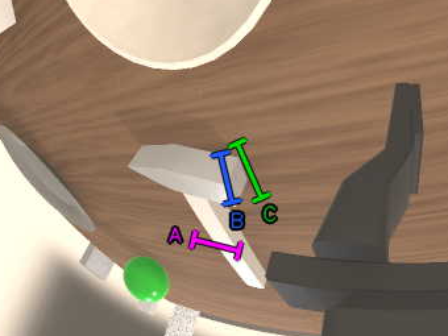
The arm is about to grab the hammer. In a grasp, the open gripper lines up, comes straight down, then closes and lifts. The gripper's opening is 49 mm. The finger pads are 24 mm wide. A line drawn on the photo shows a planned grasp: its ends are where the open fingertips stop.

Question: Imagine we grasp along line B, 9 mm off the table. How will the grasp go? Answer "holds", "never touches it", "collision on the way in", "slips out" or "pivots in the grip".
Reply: holds
